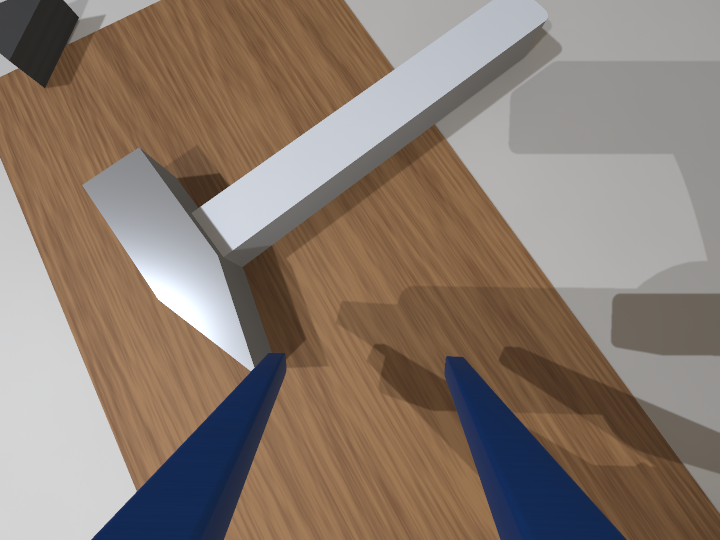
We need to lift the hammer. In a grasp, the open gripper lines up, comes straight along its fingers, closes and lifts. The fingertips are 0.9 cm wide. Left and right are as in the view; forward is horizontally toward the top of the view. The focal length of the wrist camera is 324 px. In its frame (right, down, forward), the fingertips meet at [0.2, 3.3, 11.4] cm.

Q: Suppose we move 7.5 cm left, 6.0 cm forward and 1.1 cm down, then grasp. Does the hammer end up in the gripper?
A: No.

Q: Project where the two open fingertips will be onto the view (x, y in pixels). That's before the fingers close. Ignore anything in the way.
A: [122, 213] and [252, 215]
